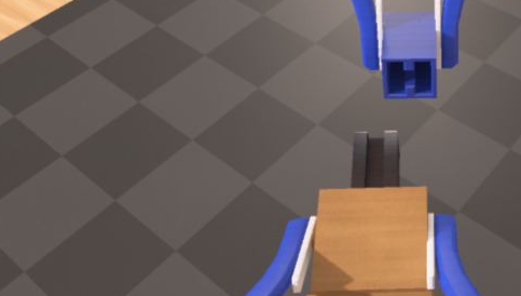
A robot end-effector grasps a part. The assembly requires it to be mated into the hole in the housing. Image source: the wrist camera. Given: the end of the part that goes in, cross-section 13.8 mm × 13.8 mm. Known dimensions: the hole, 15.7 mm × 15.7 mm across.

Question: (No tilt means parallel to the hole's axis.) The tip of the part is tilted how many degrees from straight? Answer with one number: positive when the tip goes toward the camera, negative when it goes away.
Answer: +12°
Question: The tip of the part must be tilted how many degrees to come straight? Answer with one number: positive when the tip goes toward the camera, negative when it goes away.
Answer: -12°
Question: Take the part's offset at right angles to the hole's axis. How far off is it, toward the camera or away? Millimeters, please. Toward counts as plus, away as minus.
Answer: -1.2 mm
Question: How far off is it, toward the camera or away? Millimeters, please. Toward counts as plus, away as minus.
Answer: -1.2 mm
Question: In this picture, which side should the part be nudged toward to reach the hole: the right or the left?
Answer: It should be nudged toward the right.
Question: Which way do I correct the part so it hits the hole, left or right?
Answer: right
